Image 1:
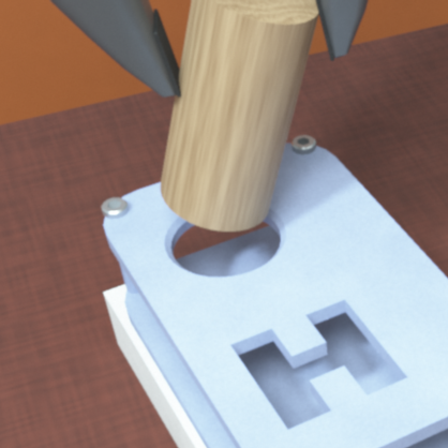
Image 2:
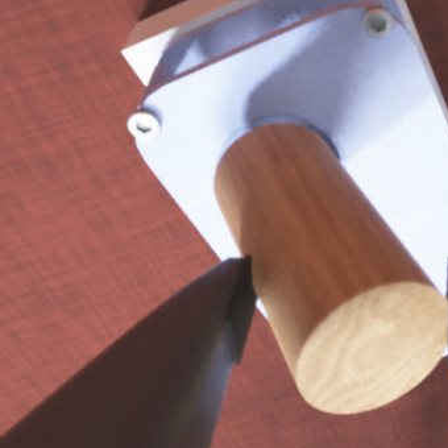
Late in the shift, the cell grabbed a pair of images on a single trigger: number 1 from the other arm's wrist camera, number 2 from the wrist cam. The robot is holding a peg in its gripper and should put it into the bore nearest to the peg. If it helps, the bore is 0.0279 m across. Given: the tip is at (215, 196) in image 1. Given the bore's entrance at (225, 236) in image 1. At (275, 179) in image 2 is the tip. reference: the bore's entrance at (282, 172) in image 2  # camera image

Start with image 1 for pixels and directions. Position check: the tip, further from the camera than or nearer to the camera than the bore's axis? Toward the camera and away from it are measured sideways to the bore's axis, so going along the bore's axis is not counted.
Further
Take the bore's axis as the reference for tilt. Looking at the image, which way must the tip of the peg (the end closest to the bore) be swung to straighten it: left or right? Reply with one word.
right
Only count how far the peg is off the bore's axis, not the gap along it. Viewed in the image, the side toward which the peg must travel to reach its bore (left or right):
Right
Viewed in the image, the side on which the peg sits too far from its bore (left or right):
Left
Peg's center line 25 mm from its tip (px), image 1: (233, 112)
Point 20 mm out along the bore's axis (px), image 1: (214, 172)
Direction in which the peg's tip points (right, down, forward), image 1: [-0.30, 0.68, 0.67]
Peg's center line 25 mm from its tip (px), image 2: (313, 242)
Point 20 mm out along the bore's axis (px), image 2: (282, 221)
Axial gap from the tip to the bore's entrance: 10 mm
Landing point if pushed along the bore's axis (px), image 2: (276, 156)
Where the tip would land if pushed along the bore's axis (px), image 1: (220, 226)
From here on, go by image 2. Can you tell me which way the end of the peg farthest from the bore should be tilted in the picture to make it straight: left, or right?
Left
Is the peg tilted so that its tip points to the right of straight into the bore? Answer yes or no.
no
